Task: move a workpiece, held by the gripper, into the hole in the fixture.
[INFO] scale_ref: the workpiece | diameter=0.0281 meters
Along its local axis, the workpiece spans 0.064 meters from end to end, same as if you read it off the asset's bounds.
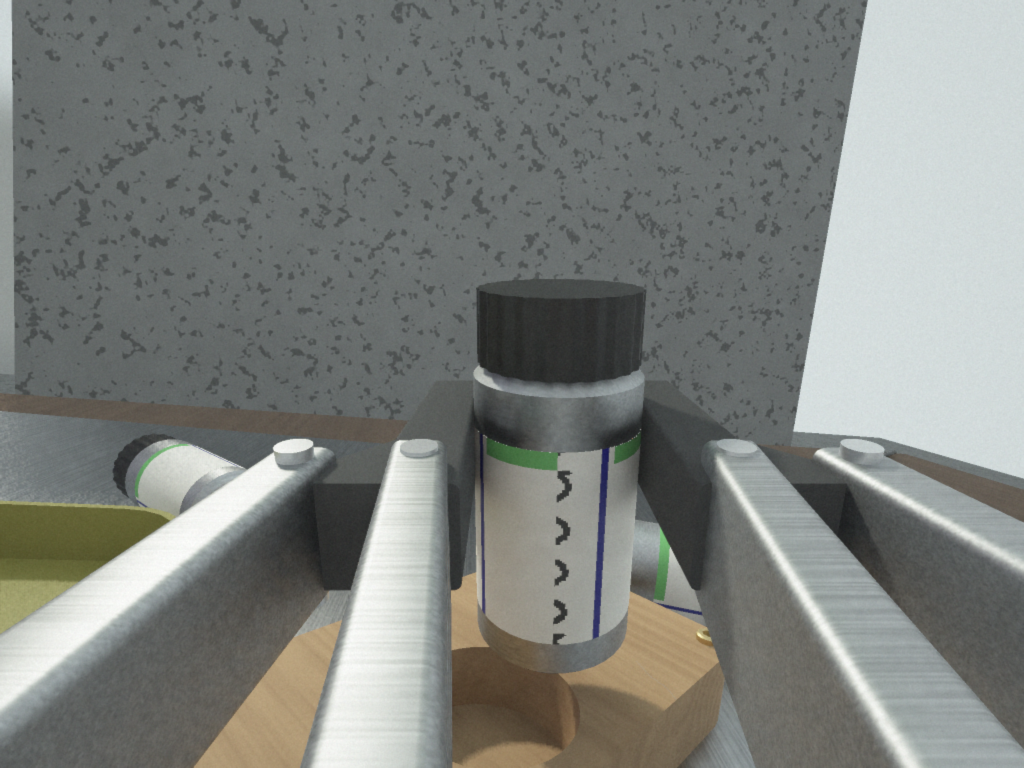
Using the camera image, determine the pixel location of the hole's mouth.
(490, 699)
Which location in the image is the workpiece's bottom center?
(551, 625)
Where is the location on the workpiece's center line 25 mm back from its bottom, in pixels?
(554, 508)
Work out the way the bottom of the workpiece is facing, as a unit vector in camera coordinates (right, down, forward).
[0.00, 0.96, 0.29]
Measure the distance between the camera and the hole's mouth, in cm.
11.9 cm
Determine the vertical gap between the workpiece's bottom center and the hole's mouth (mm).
12
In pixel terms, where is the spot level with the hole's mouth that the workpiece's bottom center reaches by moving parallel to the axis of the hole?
(544, 683)
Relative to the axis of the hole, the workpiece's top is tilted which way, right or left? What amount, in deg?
5° left
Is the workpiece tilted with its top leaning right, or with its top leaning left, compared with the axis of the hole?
Left
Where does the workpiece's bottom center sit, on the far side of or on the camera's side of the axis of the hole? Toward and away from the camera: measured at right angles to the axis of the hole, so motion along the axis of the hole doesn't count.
Far side
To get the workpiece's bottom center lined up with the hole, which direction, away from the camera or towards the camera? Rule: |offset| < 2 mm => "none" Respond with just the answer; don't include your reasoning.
Towards
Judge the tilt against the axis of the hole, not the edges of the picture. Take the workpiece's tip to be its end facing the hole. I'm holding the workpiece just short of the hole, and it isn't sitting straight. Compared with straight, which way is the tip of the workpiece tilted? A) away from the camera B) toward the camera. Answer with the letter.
A
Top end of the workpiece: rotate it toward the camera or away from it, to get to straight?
Away
